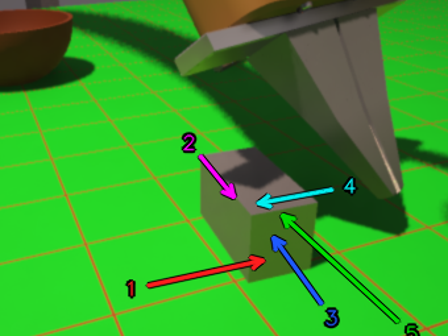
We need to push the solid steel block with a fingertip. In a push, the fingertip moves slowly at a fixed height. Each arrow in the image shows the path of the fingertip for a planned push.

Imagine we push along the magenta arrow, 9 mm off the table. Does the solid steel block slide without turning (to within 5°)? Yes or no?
Yes
